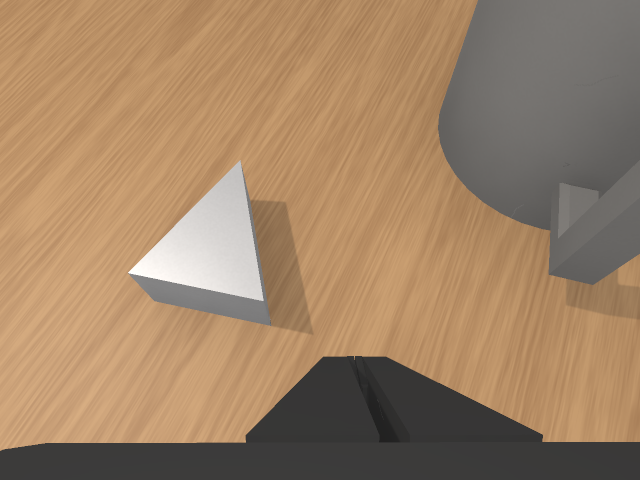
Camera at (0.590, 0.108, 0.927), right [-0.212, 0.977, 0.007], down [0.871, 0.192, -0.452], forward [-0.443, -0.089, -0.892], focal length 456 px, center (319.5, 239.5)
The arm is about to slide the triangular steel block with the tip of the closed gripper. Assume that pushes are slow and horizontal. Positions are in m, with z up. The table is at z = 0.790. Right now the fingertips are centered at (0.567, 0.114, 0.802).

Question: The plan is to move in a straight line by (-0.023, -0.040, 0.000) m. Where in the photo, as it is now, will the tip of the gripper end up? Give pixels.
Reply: (235, 274)

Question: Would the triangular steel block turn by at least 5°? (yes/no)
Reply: yes
